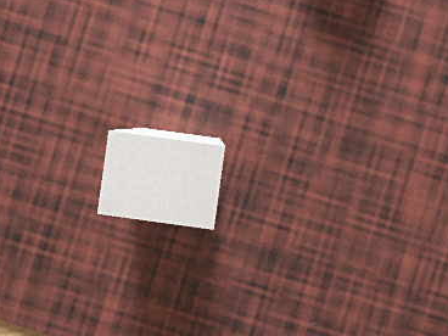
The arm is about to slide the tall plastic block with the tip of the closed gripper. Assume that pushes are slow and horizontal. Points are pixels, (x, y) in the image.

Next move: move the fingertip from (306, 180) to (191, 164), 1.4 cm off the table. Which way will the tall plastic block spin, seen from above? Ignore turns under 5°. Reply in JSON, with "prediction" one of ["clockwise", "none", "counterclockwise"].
{"prediction": "none"}
